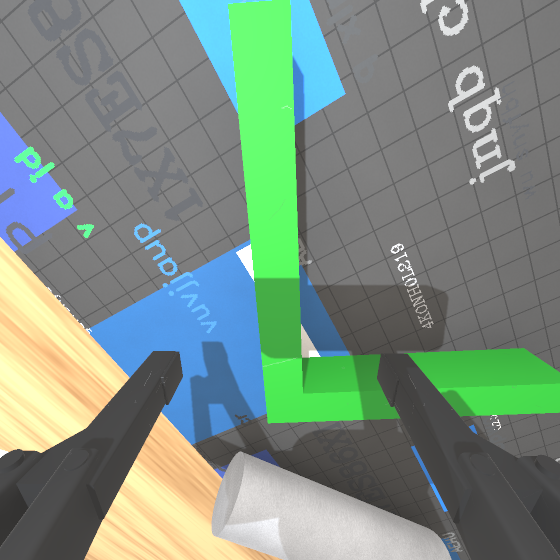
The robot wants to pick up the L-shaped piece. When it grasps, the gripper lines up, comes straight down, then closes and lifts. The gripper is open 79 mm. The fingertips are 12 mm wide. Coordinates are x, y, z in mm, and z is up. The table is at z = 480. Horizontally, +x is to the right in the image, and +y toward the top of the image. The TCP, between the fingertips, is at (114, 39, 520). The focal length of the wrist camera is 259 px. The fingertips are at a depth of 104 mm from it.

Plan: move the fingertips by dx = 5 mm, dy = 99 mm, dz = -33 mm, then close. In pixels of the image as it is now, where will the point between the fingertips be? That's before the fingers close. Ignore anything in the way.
(292, 99)

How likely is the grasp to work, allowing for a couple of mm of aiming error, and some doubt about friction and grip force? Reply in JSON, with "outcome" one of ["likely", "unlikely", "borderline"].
{"outcome": "likely"}
